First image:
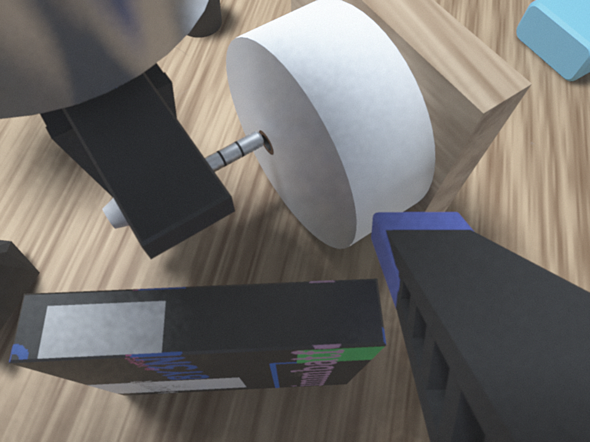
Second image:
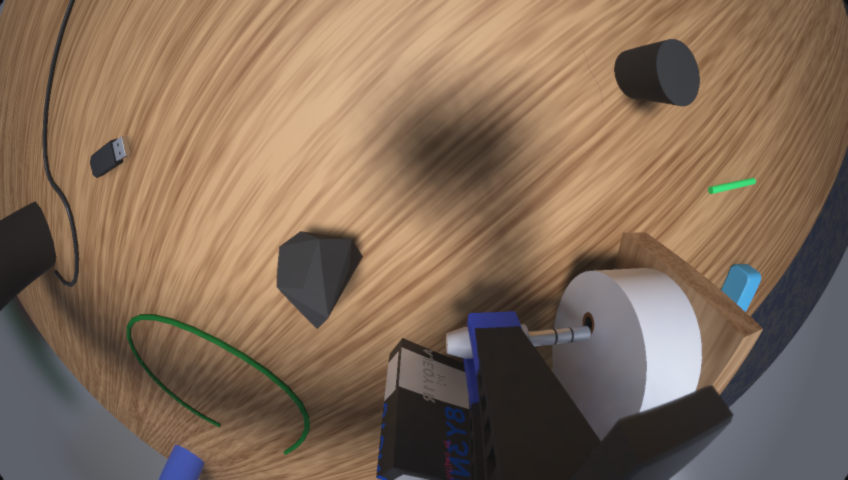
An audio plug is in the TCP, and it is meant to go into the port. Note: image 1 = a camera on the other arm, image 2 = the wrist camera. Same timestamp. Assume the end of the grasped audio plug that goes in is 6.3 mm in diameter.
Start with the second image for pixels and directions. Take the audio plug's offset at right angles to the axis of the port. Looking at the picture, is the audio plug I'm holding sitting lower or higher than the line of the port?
lower
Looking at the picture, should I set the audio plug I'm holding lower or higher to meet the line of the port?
higher
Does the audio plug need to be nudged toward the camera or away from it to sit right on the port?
Away from it
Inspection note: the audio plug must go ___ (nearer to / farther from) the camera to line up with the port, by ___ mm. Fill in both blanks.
Farther from, 4 mm
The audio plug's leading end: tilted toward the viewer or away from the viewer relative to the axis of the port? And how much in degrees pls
0.0°
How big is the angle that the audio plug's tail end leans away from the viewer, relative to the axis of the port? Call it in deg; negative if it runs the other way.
0.0
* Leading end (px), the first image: (260, 137)
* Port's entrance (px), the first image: (266, 142)
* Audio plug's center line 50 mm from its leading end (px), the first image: (138, 202)
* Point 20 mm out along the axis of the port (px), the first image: (221, 166)
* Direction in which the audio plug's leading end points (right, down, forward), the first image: [0.83, -0.50, 0.26]
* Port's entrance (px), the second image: (588, 324)
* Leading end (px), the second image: (588, 332)
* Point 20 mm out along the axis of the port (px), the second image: (548, 328)
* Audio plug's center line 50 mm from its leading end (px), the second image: (475, 342)
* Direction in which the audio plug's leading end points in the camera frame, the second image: [1.00, 0.00, 0.00]
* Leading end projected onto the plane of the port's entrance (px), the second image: (592, 332)
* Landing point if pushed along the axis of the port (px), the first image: (266, 134)
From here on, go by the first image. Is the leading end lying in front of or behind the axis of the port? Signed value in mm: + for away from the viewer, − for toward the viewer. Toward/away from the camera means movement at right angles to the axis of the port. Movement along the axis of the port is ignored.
-5
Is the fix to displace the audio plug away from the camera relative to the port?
Yes
